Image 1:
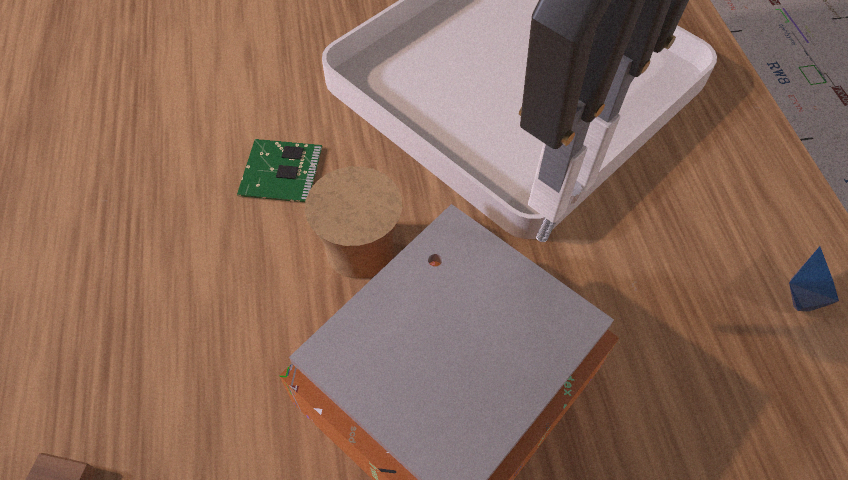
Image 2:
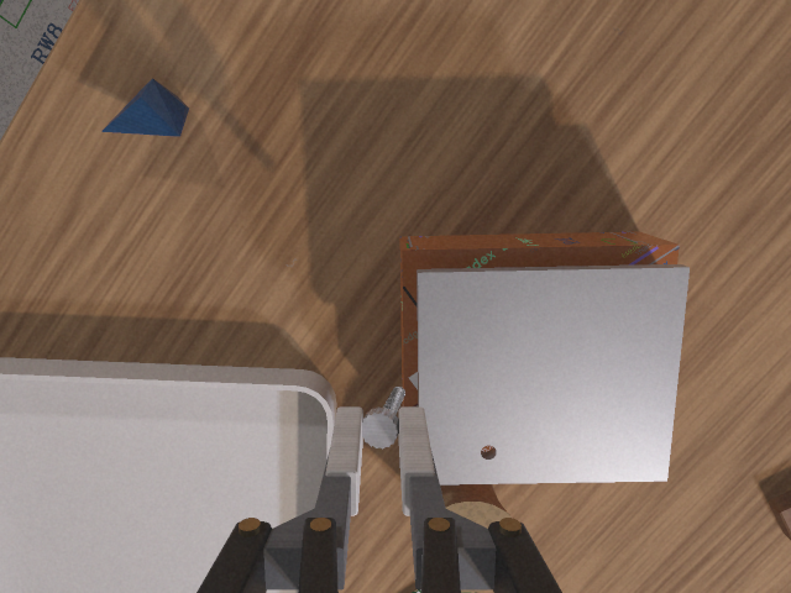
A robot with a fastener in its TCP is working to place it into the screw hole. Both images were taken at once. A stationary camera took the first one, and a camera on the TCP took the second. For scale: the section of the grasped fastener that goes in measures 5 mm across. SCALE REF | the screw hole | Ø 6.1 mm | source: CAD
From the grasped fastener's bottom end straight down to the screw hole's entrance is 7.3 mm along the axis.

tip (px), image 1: (541, 238)
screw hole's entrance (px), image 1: (435, 260)
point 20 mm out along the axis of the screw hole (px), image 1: (436, 234)
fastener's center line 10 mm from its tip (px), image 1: (549, 222)
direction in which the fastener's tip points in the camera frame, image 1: [-0.18, 0.64, 0.74]
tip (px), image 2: (399, 392)
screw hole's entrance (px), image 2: (488, 452)
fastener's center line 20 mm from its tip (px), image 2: (386, 415)
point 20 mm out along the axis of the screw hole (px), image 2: (498, 481)
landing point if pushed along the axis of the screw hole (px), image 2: (398, 384)
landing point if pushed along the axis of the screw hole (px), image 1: (538, 247)

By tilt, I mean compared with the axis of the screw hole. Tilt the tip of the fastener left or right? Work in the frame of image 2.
Left

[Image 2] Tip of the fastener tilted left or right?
Right

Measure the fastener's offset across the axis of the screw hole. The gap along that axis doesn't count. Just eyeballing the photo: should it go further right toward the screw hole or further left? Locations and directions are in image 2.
It should go further right.

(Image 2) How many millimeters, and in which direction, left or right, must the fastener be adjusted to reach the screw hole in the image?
28.0 mm, right

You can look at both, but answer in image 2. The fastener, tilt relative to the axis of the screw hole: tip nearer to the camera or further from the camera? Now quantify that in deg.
further, 4 deg

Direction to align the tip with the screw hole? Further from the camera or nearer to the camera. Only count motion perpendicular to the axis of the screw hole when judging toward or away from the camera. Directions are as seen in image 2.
further

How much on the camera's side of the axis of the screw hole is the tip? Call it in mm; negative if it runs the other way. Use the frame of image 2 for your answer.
35.1
